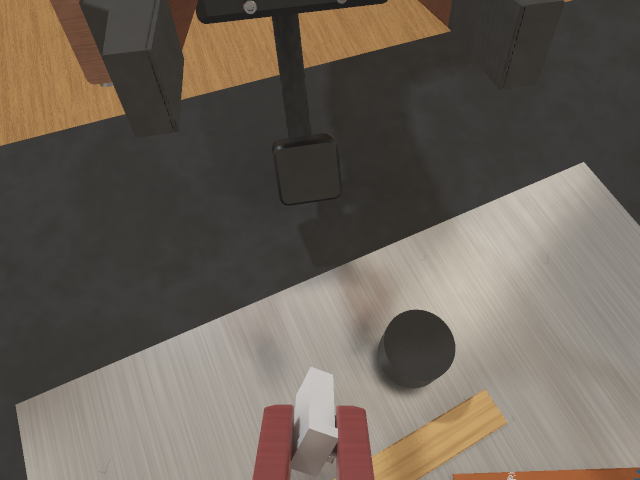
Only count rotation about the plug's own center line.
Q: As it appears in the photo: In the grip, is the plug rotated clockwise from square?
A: Yes
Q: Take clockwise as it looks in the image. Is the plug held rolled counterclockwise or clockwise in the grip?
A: Clockwise
